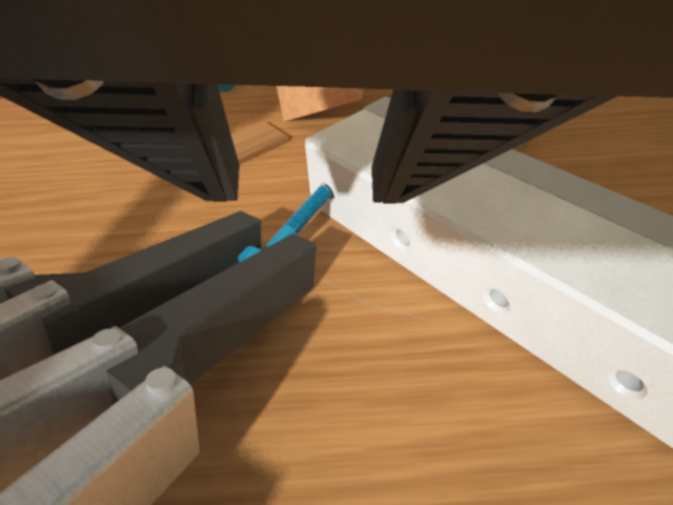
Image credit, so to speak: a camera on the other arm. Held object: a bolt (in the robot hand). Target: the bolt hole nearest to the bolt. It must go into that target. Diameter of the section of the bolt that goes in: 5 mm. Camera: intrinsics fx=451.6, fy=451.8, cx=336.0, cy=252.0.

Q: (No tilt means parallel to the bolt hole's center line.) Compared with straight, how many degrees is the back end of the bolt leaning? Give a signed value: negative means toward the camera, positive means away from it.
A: -3°

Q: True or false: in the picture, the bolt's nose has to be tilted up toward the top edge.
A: False

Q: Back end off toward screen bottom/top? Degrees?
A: Toward screen bottom, 15°

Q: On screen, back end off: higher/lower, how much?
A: Lower, 15°

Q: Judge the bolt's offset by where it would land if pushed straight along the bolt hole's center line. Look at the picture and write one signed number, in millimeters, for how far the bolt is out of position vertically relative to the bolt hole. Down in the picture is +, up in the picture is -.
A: -0.9 mm

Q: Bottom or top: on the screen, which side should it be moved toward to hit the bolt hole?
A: bottom
